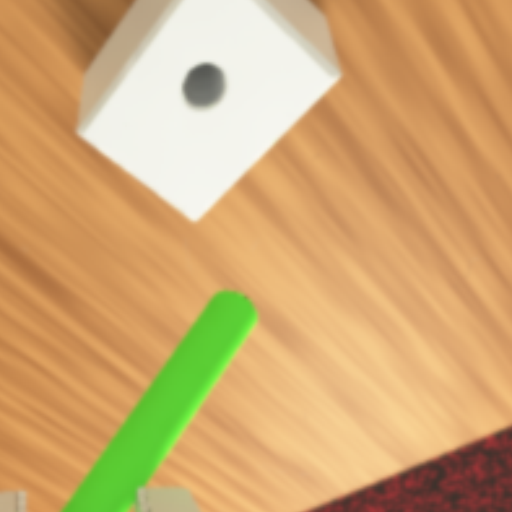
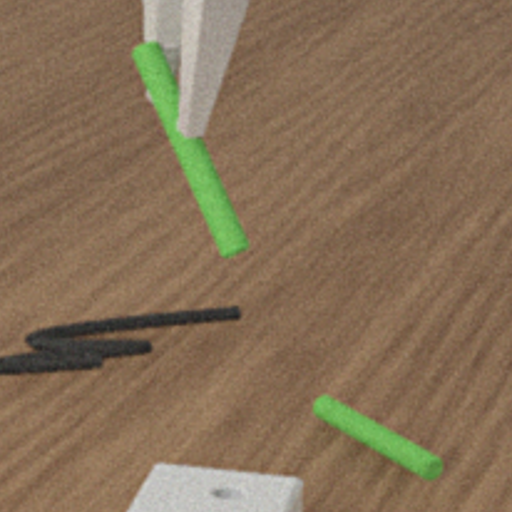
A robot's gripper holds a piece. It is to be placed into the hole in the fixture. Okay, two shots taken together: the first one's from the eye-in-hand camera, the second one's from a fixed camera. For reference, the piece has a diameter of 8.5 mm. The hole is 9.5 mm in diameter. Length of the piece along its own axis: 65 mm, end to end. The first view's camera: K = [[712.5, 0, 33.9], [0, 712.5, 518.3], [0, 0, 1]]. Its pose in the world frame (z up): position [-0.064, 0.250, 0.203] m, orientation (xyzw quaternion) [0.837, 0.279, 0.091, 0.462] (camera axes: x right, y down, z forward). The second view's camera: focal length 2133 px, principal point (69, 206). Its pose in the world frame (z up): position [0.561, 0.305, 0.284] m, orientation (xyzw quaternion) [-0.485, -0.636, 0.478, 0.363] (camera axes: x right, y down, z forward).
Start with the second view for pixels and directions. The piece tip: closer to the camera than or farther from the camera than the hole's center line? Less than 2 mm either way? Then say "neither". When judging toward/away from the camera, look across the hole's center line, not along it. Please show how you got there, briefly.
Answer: The second view: tip at (237, 253), hole at (228, 492)
The first view: tip at (236, 305), hole at (203, 86)
Let g be the gap along the axis, d the offset away from the second view's camera, and s the offset to the right in the second view
s ≈ 1.1 mm
In the second view it looks 66.2 mm out along the axis: 0.92 g + 0.4 d = 66.2
In the first view it looks 3.4 mm across the axis (right is positive): -0.8 d + 0.6 s = 3.4
Solving: g = 73.4 mm, d = -3.4 mm
Answer: closer

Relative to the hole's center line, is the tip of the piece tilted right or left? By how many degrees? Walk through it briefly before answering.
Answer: Tip at (237, 253)
50 mm back along its center line: (165, 92)
If it were straight, that would be at (241, 79)
The difference has a component of 76.5 px left
At about 3.6 px/mm, that's 76.5 / 3.6 = 21.2 mm
Its rear end leans asin(21.2 / 50) = 25° that way, so its tip points right
Answer: right, 25 degrees

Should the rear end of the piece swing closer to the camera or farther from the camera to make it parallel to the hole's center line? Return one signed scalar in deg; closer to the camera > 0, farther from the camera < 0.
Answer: 22
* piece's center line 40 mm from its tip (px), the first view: (106, 494)
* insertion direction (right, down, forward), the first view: [0.11, -0.82, 0.56]
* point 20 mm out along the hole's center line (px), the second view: (229, 428)
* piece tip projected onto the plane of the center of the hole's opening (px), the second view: (232, 497)
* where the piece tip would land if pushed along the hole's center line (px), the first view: (219, 89)

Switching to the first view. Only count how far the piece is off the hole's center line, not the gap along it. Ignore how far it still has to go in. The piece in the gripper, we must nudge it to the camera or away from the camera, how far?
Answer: To the camera, 1.3 mm.
